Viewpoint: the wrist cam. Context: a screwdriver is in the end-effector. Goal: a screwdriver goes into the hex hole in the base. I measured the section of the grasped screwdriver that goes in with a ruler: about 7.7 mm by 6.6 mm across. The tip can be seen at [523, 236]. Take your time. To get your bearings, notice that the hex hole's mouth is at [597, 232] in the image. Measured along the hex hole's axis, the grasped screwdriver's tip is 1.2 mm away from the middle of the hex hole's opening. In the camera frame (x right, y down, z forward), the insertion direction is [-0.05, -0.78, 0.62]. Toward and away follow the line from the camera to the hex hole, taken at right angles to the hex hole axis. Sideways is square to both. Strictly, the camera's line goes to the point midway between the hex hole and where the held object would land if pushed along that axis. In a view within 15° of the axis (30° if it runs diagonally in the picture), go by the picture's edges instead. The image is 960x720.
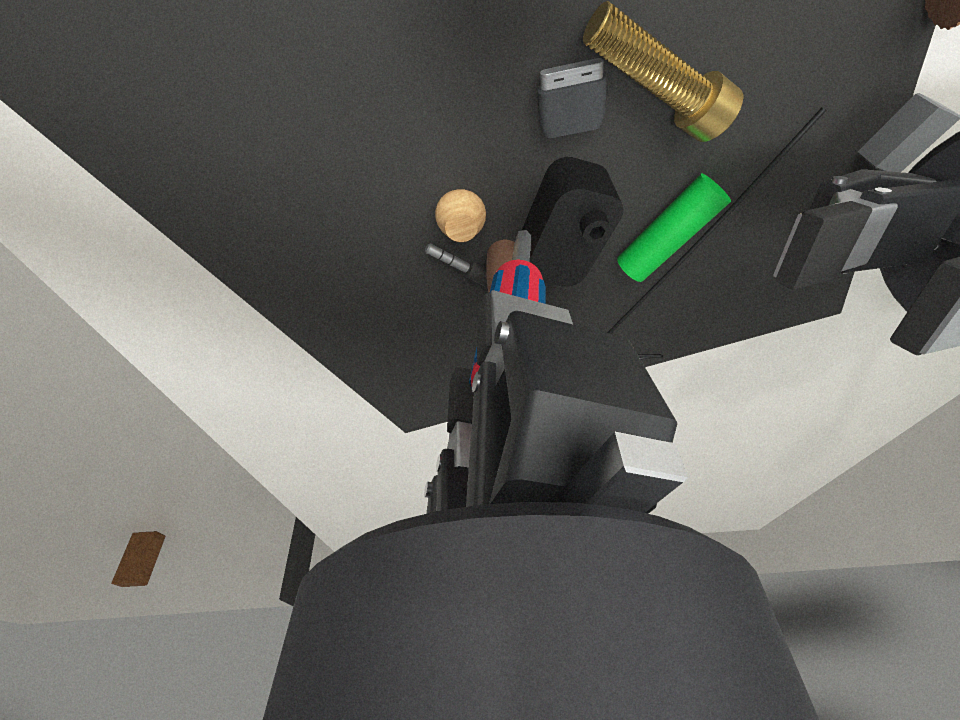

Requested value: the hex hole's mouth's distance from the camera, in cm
23.6 cm
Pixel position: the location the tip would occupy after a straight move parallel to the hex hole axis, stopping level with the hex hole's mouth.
[523, 235]
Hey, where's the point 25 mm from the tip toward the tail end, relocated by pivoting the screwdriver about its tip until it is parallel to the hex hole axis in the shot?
[529, 269]
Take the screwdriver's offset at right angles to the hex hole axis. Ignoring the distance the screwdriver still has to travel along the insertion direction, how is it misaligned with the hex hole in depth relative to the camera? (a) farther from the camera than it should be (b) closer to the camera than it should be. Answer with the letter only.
b
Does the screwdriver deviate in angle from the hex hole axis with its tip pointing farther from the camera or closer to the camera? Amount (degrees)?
19 degrees farther
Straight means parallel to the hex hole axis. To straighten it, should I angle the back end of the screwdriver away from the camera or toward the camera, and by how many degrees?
Away from the camera, 19 degrees
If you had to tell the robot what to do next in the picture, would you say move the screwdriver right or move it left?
I'd say move it right.
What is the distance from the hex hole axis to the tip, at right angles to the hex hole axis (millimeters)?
37.2
